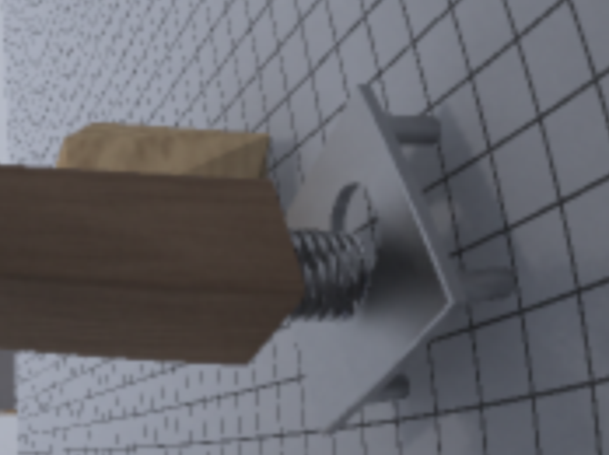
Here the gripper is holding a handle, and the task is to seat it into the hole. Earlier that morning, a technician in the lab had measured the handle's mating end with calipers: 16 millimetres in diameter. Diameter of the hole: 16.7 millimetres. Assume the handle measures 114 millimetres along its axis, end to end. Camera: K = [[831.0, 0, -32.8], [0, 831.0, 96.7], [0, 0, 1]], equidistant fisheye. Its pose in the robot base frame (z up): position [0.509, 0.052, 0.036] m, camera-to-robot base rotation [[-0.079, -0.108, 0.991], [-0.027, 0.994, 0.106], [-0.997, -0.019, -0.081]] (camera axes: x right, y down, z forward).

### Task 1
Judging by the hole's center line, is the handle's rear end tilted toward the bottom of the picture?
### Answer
No
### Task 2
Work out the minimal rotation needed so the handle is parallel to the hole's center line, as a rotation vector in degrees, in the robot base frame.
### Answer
[-5, 1, 0]
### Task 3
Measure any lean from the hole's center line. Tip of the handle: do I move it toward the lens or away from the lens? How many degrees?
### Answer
Toward the lens, 3°
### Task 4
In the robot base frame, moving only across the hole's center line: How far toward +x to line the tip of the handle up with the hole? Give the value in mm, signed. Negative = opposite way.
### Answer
0.8
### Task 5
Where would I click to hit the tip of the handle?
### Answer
[346, 277]
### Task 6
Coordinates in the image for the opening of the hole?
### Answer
[353, 232]
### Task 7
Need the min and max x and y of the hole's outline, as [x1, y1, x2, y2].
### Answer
[330, 182, 379, 281]
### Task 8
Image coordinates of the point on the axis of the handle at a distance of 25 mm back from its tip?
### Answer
[216, 272]
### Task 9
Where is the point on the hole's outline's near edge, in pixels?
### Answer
[379, 229]
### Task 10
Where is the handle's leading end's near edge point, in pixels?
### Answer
[370, 276]
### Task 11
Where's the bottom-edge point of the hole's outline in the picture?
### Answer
[355, 281]
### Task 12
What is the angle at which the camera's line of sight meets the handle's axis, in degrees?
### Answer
57
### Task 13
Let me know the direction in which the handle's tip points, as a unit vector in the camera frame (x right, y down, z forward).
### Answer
[0.99, 0.11, 0.11]
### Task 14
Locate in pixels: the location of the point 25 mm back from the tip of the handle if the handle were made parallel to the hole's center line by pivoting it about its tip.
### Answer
[212, 285]
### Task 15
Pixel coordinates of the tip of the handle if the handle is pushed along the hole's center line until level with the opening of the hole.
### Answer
[350, 276]
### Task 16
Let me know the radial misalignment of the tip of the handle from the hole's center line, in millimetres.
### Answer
7.7
